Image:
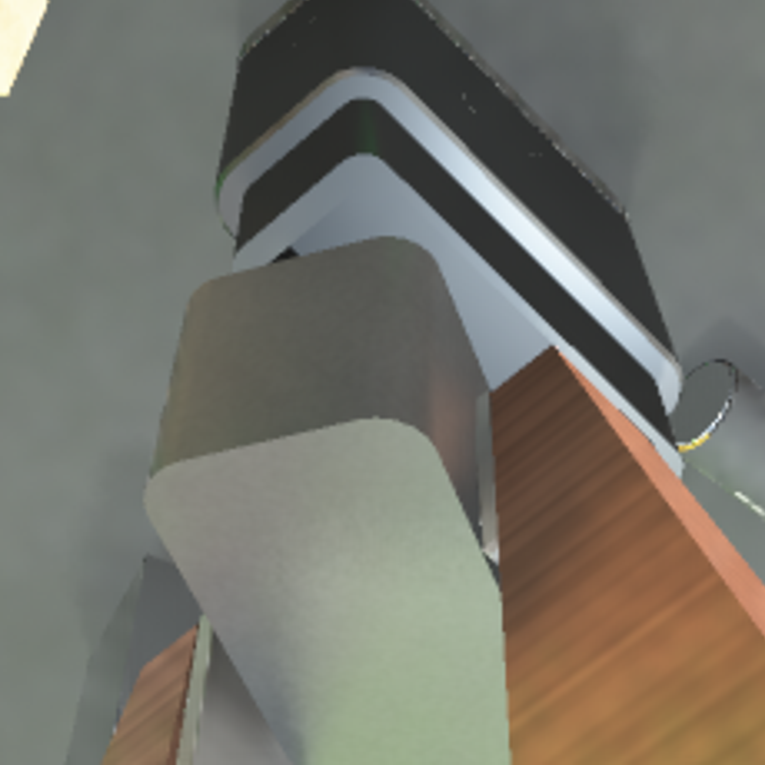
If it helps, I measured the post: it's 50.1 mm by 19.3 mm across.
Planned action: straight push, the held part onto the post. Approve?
Not yet. Tilt the held part's back end 4 deg right and 10 deg toward the camera, pivoting on its leading end. Twist it 23 deg counterclockwise, as seen from its back end. Shift the held part 7.0 mm right. Then guide it straight on.
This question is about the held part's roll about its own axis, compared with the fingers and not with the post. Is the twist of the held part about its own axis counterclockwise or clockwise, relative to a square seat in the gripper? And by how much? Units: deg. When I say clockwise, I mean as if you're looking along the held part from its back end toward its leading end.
clockwise, 23 deg
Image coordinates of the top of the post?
(463, 370)
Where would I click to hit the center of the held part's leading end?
(398, 478)
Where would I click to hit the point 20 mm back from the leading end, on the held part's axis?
(390, 671)
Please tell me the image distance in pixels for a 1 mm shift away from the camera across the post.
8.7
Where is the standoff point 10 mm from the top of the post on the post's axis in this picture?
(470, 429)
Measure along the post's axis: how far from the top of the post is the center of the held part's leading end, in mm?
16.2 mm
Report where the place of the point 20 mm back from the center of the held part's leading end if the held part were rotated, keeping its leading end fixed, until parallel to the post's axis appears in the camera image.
(405, 637)
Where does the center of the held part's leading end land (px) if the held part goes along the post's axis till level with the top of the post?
(394, 378)
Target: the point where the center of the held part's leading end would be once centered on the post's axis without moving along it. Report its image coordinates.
(475, 469)
